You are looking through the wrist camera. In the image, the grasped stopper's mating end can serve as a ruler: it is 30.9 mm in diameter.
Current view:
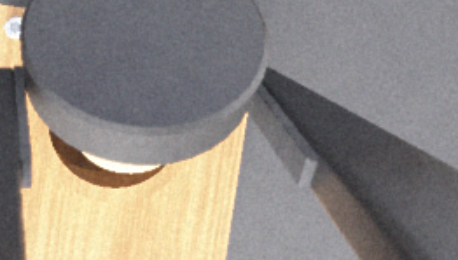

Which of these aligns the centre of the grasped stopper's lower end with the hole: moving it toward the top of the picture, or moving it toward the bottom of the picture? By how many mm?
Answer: 0.0 mm
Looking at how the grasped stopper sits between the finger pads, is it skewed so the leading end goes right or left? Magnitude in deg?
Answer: 5° right
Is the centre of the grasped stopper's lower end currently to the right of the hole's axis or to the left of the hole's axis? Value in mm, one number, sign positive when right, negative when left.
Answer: 1.1
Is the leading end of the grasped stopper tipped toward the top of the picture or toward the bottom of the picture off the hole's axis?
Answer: Down
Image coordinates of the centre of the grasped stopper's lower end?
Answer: [125, 124]
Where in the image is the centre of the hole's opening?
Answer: [114, 122]
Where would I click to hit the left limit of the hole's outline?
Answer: [48, 122]
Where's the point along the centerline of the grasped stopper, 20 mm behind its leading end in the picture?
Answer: [134, 71]
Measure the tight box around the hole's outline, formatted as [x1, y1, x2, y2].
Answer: [48, 56, 181, 188]
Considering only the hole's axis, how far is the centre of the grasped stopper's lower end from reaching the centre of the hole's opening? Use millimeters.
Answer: Unclear from nearly end-on: about 0 to 16 mm. A look from the side would settle it.
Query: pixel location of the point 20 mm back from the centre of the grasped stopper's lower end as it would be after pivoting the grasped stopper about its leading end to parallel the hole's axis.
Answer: [143, 130]
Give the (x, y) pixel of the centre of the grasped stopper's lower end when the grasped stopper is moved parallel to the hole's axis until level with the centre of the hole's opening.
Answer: [119, 122]
